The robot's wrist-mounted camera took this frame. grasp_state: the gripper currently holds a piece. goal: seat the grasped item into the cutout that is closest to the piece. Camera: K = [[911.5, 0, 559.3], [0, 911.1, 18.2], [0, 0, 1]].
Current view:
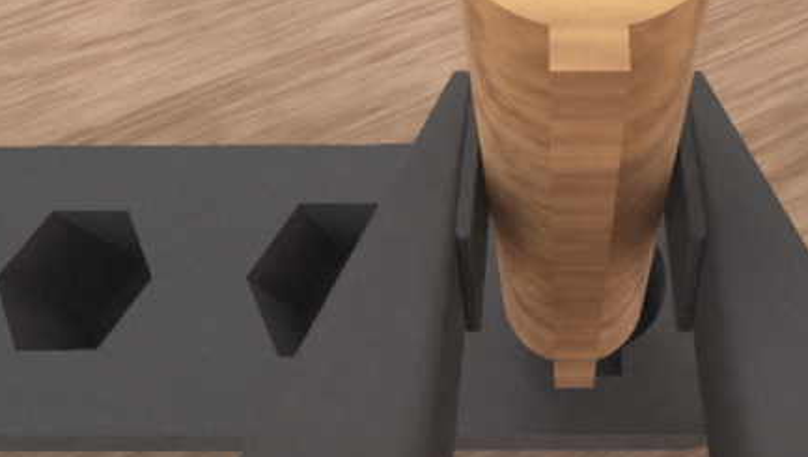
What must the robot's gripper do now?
Tilt the piece's upper end 7° down in the image, pivoting on its tip. Move the piece 4 mm right and 5 mm up in the image. Then slide it straight in.
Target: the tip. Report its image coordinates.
[573, 292]
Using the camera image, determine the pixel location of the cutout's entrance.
[593, 276]
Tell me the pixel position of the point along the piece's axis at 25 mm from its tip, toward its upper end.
[575, 231]
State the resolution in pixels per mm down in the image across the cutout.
5.9
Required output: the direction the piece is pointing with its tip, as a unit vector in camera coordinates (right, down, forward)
[0.00, 0.58, 0.81]
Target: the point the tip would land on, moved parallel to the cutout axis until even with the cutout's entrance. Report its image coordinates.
[573, 305]
